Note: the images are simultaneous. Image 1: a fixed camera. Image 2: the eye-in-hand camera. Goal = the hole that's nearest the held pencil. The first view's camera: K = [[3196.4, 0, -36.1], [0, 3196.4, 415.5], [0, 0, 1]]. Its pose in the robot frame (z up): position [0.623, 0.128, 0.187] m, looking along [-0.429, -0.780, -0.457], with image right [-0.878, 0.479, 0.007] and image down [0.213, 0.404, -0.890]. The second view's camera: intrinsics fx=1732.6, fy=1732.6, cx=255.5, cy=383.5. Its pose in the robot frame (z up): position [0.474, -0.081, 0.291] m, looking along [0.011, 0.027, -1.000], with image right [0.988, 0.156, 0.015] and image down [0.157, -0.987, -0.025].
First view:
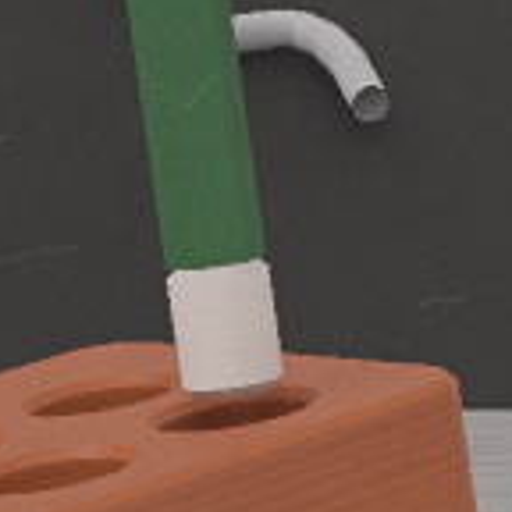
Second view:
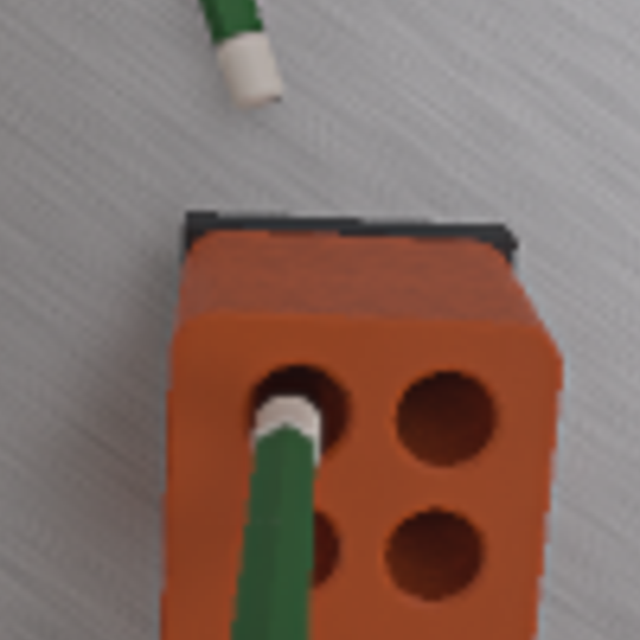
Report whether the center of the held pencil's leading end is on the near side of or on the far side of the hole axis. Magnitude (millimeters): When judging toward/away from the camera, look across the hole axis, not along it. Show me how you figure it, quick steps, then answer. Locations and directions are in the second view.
The second view: leading end at (288, 424), hole at (298, 415)
The first view: leading end at (234, 391), hole at (232, 408)
Let g be the gap along the axis, d the offset away from the second view's camera, and s the offset to the right in the second view
s ≈ -1.4 mm
In the second view it looks 1.1 mm out along the axis: 0.32 g + 0.95 d + 0.01 s = 1.1
In the first view it looks 1.5 mm out along the axis: 0.98 g + 0.15 d - 0.14 s = 1.5
Solving: g = 1.2 mm, d = 0.8 mm
So: 0.8 mm to the far side

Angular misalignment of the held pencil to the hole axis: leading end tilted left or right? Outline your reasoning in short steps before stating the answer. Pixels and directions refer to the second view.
Leading end at (288, 424)
50 mm back along its center line: (274, 585)
If it were straight, that would be at (296, 577)
The difference has a component of 22.5 px left
At about 9.48 px/mm, that's 22.5 / 9.48 = 2.4 mm
Its rear end leans asin(2.4 / 50) = 3° that way, so its leading end points right
So: Right
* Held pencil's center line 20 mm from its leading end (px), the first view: (202, 165)
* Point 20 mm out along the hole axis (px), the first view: (194, 184)
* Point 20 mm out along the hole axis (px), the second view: (301, 467)
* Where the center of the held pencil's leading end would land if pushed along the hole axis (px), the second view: (288, 421)
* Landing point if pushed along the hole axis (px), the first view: (236, 404)

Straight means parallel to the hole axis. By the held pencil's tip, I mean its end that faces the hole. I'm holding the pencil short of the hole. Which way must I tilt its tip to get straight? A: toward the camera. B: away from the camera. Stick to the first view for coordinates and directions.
B
